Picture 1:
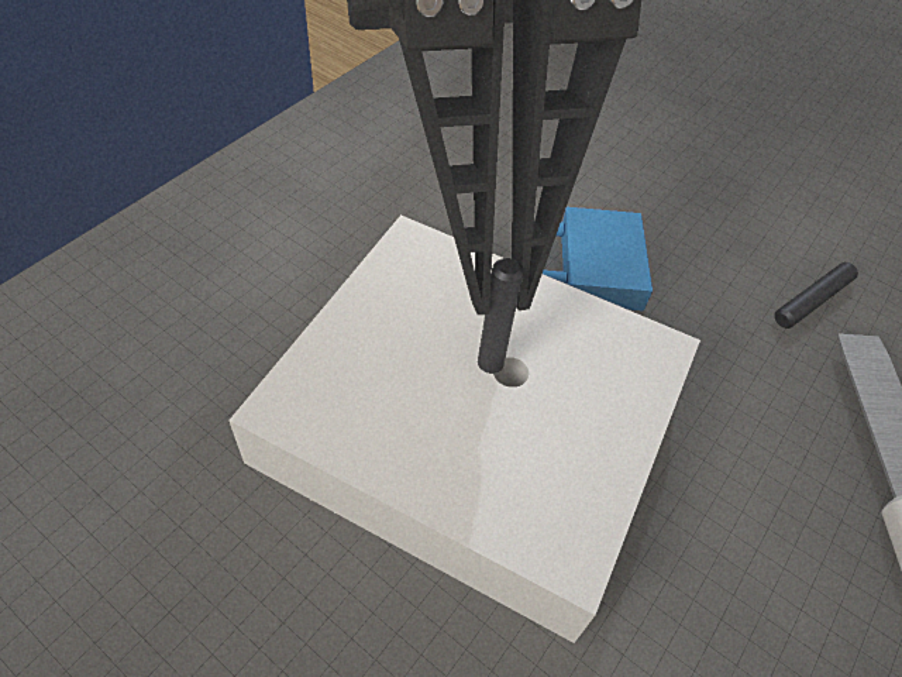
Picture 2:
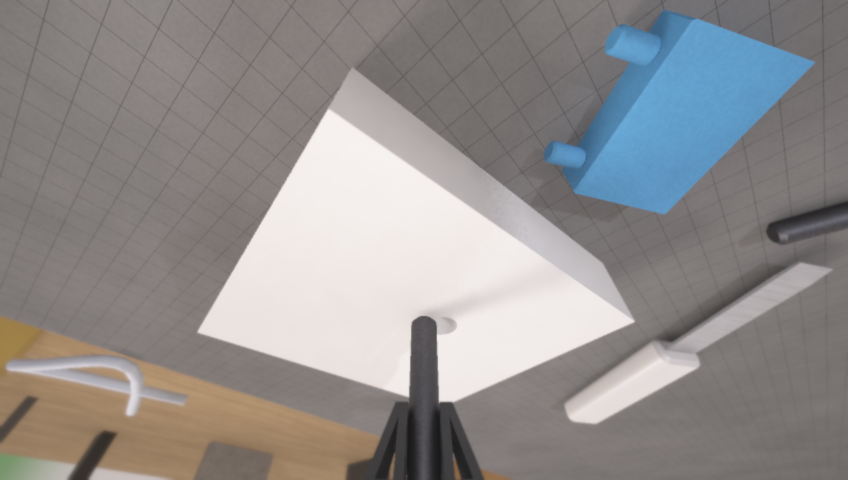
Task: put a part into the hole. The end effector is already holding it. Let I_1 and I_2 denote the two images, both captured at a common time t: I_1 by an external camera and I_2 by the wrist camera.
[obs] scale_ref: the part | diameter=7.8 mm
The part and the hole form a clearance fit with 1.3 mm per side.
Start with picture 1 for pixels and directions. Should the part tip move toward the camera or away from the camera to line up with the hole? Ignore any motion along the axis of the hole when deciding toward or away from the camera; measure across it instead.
Toward
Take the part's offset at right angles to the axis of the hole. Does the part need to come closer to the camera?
Yes.
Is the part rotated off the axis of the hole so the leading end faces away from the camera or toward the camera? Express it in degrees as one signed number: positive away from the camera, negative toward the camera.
0
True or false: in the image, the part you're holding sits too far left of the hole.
True
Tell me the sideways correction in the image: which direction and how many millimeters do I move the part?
Right, 6.2 mm
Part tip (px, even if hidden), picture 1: (490, 364)
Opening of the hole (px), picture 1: (510, 372)
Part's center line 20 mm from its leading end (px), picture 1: (498, 322)
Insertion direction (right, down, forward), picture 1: [-0.06, 0.61, 0.79]
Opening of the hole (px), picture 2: (440, 326)
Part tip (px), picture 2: (423, 320)
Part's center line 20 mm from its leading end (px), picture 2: (423, 386)
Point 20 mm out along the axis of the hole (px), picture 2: (443, 391)
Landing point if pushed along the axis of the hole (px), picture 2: (423, 320)
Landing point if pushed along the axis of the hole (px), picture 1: (490, 365)
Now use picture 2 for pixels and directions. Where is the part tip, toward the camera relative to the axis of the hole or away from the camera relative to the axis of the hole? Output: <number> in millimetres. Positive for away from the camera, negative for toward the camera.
-3.5
